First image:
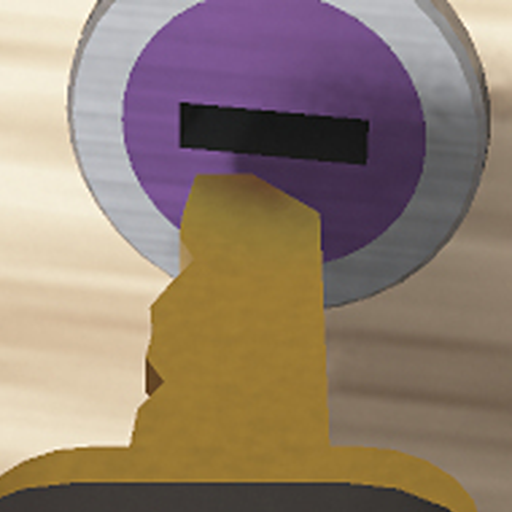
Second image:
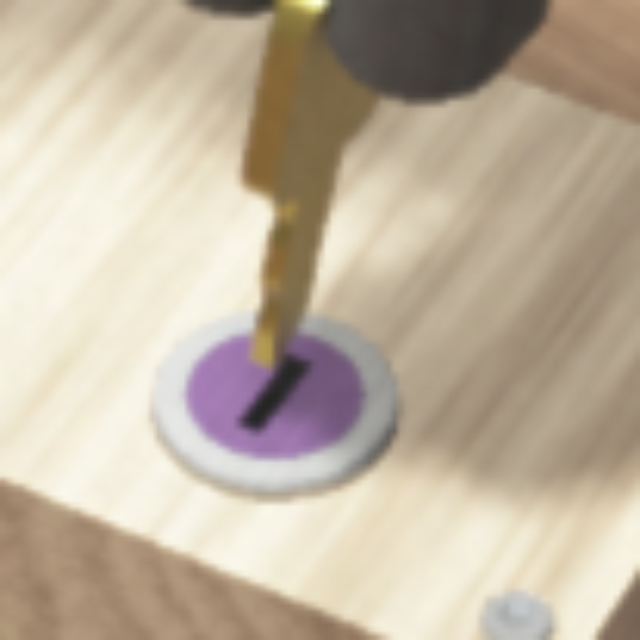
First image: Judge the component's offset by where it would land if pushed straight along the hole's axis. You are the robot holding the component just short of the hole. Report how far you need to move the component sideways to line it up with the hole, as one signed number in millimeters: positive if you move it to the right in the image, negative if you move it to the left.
+1 mm
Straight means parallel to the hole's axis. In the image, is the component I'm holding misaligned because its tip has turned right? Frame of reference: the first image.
No
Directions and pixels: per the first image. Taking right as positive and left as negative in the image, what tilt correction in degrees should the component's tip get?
11°
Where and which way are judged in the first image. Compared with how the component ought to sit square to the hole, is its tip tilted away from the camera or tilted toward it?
Toward it
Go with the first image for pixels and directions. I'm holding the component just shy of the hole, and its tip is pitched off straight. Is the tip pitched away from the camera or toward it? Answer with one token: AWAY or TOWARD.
TOWARD
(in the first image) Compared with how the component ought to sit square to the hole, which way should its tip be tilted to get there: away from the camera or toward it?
Away from the camera
